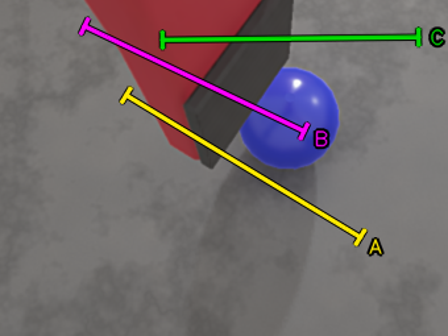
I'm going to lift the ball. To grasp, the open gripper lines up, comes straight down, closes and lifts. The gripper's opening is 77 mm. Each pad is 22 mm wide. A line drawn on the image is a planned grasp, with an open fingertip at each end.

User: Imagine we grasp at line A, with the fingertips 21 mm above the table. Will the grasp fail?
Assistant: Yes.
